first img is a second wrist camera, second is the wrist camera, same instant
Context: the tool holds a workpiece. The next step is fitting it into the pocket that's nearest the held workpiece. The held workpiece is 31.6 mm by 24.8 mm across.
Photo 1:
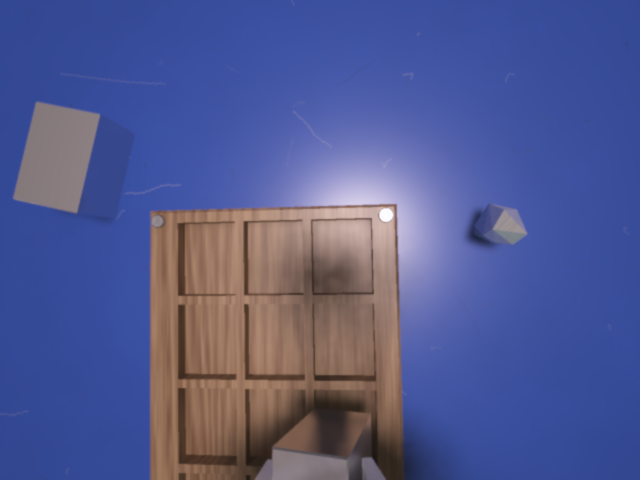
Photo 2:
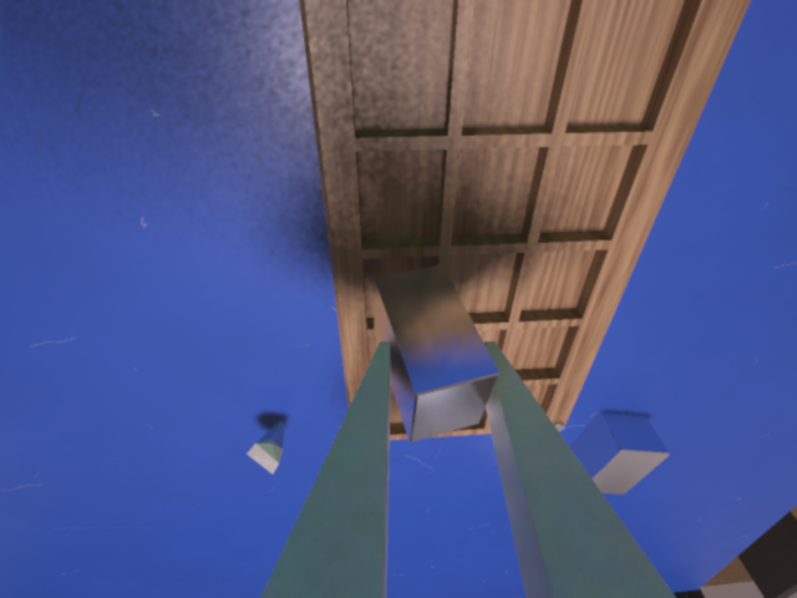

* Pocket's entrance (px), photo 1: (345, 429)
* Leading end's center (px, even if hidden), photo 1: (342, 450)
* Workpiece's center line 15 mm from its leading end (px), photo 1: (333, 465)
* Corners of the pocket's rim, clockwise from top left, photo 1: (313, 389), (376, 390), (378, 470), (315, 468)
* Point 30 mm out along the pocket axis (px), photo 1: (345, 473)
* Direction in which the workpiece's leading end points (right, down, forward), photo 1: [0.29, 0.20, 0.94]
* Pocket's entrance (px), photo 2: (400, 295)
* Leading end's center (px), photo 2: (406, 300)
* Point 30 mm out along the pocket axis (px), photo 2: (407, 350)
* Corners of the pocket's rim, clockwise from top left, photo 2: (362, 259), (439, 256), (433, 326), (366, 329)
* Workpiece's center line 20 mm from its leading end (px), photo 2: (423, 343)
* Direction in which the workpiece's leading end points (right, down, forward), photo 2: [-0.29, -0.72, 0.63]
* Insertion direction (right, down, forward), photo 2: [-0.07, -0.63, 0.78]
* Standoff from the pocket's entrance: 8.8 mm
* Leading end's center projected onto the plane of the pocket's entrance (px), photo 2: (404, 286)
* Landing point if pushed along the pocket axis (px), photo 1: (343, 438)
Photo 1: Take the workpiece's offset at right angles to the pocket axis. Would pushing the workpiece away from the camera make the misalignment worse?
Yes
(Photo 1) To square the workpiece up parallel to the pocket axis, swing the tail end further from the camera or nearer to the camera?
Further
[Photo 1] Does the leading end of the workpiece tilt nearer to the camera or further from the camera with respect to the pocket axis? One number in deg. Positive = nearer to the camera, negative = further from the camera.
-10
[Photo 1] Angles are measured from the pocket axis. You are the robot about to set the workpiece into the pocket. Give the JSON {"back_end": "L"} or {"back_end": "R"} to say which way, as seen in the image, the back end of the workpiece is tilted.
{"back_end": "L"}
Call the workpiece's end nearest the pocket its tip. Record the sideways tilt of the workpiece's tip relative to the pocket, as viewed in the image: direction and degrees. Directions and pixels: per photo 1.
Right, 13°
